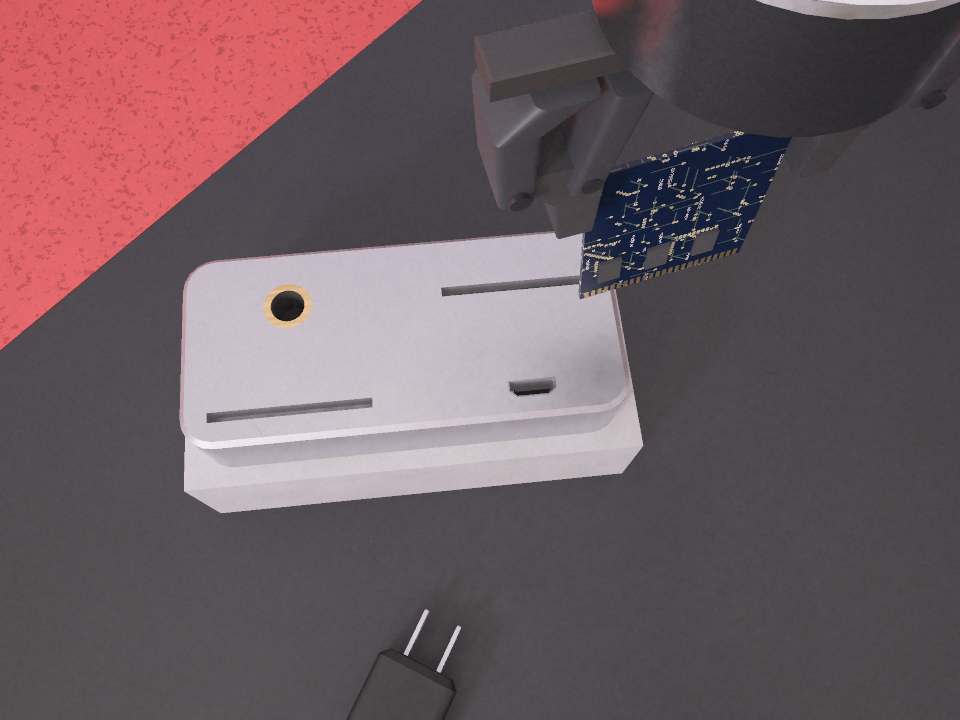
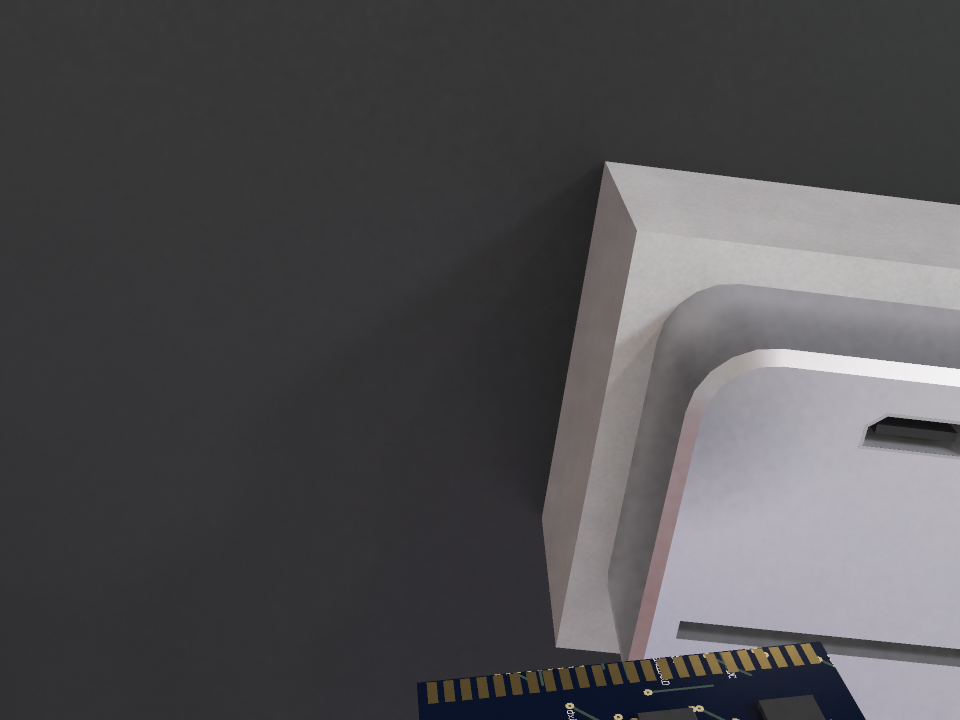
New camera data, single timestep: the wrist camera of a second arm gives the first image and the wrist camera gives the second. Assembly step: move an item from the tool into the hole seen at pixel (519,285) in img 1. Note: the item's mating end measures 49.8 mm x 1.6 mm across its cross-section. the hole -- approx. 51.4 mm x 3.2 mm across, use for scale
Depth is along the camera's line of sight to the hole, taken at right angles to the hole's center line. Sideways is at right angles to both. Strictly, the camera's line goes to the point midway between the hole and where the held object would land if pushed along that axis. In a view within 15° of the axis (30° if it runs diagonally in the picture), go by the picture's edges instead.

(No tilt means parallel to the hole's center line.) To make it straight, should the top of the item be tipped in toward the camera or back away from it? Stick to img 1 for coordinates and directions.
It should be tipped 2 degrees back away from the camera.
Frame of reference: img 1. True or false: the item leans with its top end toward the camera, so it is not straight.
True
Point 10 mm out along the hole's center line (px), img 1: (520, 271)
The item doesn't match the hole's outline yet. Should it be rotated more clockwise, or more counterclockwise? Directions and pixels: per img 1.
It should be rotated more clockwise.
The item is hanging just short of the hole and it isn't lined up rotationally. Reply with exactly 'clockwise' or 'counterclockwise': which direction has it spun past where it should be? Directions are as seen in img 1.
counterclockwise
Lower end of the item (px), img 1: (658, 273)
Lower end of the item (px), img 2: (620, 665)
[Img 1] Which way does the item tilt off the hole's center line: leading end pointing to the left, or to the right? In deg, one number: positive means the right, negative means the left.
5
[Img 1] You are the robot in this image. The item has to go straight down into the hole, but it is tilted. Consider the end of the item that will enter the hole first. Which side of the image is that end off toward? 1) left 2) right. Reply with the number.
2
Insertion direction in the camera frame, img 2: [0.00, -0.42, 0.91]
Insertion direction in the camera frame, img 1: [-0.01, 0.35, 0.94]
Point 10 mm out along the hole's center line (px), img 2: (870, 693)
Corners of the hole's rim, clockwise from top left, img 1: (441, 287), (595, 273), (596, 282), (441, 296)
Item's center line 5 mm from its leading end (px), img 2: (629, 694)
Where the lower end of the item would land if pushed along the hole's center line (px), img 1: (642, 306)
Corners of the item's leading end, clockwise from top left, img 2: (421, 681), (815, 640), (814, 650), (422, 691)
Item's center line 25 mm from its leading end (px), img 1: (669, 233)
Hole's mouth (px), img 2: (847, 646)
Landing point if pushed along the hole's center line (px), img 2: (599, 553)
